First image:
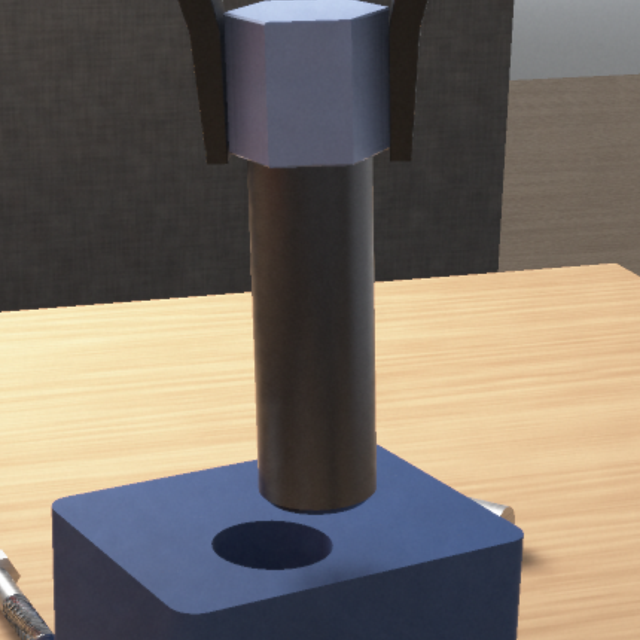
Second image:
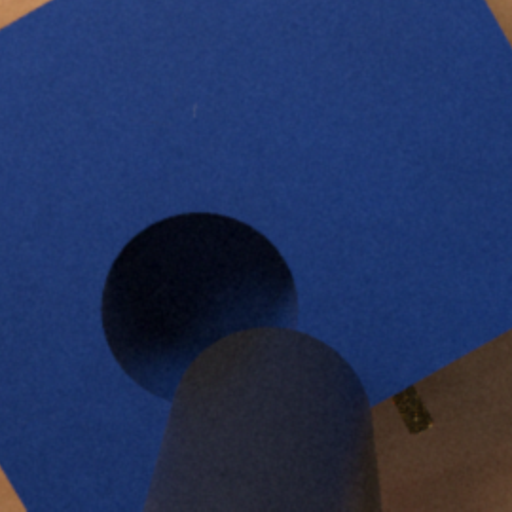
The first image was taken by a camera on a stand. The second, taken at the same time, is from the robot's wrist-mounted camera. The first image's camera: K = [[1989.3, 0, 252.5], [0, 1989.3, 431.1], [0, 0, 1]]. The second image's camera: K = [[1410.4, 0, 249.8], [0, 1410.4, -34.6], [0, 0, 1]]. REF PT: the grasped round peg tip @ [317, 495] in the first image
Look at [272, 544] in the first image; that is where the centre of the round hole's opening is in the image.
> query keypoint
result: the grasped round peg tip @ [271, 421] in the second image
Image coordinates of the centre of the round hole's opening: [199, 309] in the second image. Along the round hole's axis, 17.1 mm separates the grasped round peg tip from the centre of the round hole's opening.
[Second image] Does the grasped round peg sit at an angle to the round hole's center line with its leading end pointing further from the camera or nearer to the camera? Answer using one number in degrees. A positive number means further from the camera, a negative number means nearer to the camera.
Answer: 0

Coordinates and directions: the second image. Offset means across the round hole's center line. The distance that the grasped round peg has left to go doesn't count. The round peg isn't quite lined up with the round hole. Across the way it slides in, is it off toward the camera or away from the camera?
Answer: away

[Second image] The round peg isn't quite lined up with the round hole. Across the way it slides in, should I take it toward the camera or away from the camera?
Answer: toward
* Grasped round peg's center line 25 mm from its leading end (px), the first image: [315, 393]
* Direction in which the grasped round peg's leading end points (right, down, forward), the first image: [0.03, 0.94, 0.35]
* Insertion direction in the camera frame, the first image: [-0.01, 0.94, 0.35]
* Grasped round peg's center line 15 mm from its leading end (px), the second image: [267, 466]
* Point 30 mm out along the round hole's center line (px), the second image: [191, 382]
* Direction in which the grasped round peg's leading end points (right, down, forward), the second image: [0.04, -0.06, 1.00]
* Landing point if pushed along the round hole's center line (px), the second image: [269, 376]
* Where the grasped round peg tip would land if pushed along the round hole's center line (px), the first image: [316, 562]

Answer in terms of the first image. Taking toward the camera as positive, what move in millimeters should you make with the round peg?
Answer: -10 mm

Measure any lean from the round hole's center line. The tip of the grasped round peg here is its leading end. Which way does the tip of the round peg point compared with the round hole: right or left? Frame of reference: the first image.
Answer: Right
